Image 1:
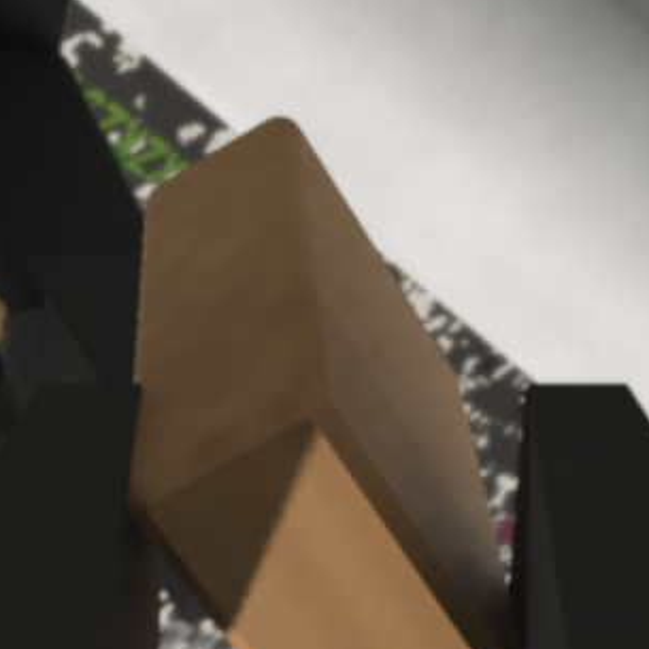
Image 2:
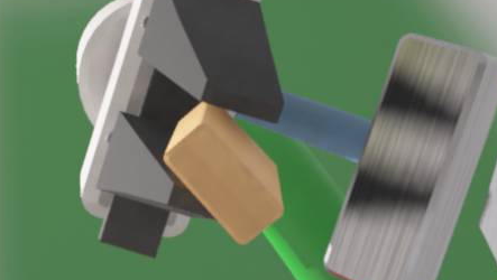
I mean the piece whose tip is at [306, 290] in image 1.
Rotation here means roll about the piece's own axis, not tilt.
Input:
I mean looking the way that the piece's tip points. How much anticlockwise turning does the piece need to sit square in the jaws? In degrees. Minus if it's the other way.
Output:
-31
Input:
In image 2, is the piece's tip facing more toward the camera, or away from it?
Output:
toward
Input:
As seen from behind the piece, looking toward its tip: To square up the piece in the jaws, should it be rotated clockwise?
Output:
yes
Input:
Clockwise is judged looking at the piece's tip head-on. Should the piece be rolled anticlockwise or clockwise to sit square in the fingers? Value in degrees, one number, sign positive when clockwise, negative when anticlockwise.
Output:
-31
